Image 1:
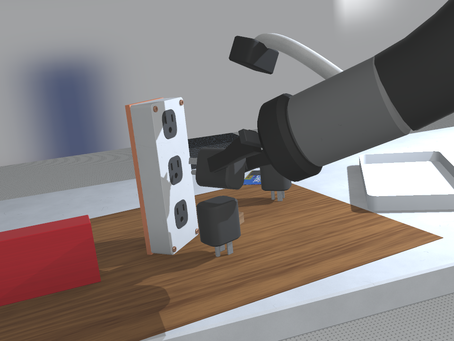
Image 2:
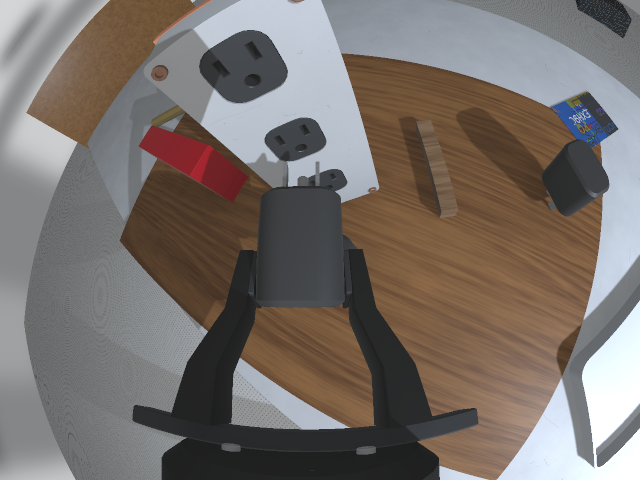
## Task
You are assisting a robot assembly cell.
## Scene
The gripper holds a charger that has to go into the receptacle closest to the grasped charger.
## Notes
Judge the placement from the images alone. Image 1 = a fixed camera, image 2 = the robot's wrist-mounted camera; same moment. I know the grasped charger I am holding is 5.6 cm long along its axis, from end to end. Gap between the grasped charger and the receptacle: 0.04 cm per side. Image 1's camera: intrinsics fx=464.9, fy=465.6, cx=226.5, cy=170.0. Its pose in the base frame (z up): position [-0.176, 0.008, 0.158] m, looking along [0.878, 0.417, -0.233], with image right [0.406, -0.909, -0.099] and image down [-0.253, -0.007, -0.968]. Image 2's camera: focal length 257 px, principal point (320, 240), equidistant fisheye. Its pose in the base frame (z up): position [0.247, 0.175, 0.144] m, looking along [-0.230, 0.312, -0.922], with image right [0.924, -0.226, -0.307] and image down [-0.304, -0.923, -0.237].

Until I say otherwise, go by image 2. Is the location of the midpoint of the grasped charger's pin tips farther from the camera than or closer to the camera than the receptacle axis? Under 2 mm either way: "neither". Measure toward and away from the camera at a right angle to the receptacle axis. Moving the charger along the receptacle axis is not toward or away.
Closer

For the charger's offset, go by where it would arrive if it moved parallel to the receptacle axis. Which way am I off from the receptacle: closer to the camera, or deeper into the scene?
Closer to the camera.

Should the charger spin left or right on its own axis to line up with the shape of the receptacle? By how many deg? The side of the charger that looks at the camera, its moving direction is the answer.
Left, 19 degrees

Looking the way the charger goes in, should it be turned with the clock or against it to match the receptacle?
Against it

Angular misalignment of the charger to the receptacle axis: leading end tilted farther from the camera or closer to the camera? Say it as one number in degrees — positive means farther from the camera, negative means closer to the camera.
-3

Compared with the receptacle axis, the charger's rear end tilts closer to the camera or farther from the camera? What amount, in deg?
Farther, 3 degrees

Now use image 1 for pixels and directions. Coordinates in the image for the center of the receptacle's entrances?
(175, 170)

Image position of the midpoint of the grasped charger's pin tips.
(192, 166)

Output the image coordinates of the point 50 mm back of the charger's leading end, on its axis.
(232, 169)

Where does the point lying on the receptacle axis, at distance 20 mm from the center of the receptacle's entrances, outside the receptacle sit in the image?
(192, 170)

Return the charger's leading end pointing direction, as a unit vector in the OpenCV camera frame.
[-0.80, -0.05, 0.60]

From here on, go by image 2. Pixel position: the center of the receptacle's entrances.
(296, 141)

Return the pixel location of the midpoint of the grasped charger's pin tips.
(302, 171)

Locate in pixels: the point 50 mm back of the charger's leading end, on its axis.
(301, 292)

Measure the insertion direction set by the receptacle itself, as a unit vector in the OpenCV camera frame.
[-0.23, -0.92, 0.31]

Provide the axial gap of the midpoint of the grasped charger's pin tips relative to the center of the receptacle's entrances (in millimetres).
20.5 mm

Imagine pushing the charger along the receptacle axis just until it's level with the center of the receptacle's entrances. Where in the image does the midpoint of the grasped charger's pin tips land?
(293, 136)

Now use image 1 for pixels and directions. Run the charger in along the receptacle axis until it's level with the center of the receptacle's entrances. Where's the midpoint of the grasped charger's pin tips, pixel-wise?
(175, 166)
